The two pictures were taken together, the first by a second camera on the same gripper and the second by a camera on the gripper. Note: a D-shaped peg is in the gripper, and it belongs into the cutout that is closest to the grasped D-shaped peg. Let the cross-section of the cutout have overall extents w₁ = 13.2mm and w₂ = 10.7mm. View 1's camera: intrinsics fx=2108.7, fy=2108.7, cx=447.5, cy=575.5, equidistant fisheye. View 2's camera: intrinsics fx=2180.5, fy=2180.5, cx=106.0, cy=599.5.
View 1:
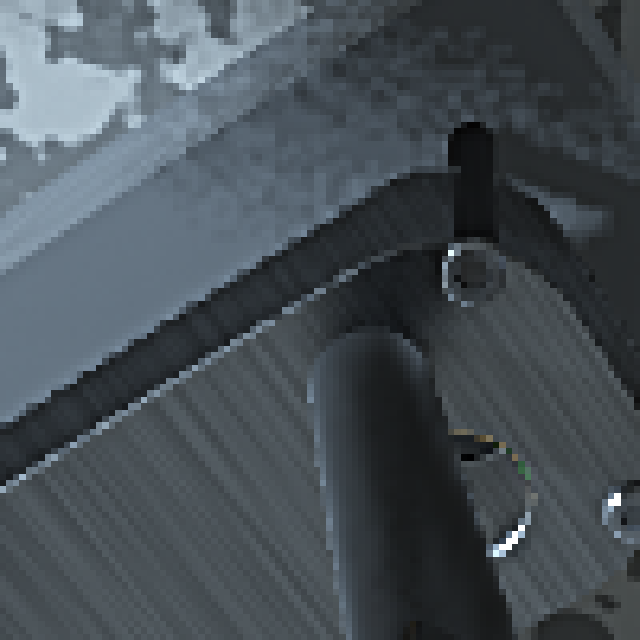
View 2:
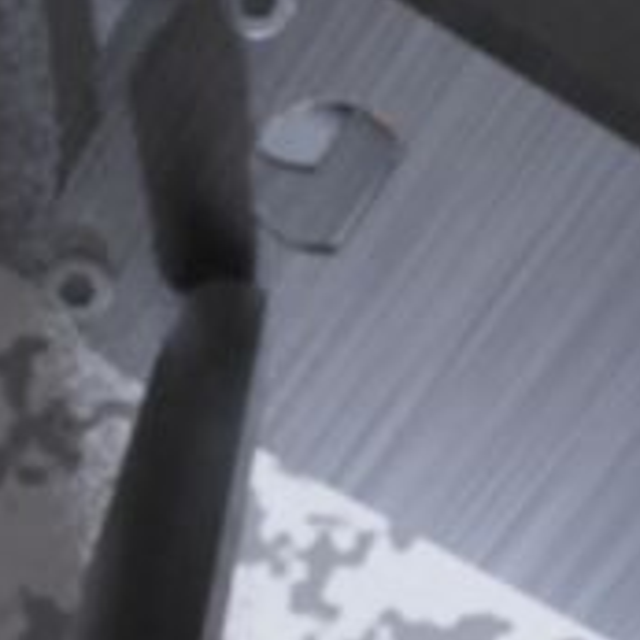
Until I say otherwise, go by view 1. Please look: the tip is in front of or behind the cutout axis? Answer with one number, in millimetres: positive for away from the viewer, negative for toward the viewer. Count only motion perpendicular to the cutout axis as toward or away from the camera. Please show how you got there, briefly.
View 1: tip at (370, 389), cutout at (460, 499)
View 2: tip at (229, 344), cutout at (328, 178)
Let g be the gap along the axis, d the offset away from view 1's camera, and s the offset to the right in view 1
s ≈ -8.8 mm
In view 1 it looks -10.0 mm out along the axis: 0.44 g + 0.9 d + 0.04 s = -10.0
In view 2 it looks -11.7 mm across the axis (right is positive): 0.99 d - 0.13 s = -11.7
Solving: g = 4.6 mm, d = -13.0 mm
Answer: -13.0
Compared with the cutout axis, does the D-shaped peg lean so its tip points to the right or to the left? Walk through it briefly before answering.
Tip at (370, 389)
30 mm back along its center line: (400, 514)
If it were straight, that would be at (355, 540)
The difference has a component of 43.8 px to the right
At about 12.82 px/mm, that's 43.8 / 12.82 = 3.4 mm
Its tail end leans asin(3.4 / 30) = 7° that way, so its tip points to the left
Answer: left
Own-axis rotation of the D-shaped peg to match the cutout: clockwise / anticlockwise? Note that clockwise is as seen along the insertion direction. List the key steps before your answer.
Across its tip, its midline runs from (313, 365) to (426, 413)
Matched to the cutout, that would run from (335, 340) to (405, 437)
So it's rolled about 31° anticlockwise
Answer: clockwise
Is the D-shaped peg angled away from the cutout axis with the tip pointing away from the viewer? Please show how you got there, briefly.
Tip at (370, 389)
30 mm back along its center line: (400, 514)
If it were straight, that would be at (355, 540)
The difference has a component of 27.3 px toward the viewer
At about 11.42 px/mm, that's 27.3 / 11.42 = 2.4 mm
Its tail end leans asin(2.4 / 30) = 5° that way, so its tip points away from the viewer
Answer: yes
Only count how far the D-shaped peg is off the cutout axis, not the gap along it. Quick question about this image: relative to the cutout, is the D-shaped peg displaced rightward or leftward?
It's displaced leftward.
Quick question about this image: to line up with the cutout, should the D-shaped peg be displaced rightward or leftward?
It should be displaced rightward.
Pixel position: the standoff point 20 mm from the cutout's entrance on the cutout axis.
(459, 600)
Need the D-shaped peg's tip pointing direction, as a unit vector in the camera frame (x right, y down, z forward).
[-0.11, -0.40, 0.91]
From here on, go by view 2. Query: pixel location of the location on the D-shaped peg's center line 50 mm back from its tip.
(172, 586)
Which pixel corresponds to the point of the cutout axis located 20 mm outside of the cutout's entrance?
(350, 262)
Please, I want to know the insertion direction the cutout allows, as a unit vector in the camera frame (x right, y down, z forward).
[0.01, -0.49, 0.87]
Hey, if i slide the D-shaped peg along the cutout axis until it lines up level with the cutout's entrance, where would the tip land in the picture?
(227, 323)
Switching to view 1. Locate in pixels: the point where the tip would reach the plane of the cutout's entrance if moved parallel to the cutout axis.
(372, 369)
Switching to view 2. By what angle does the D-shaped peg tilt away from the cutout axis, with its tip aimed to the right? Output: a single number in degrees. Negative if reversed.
6
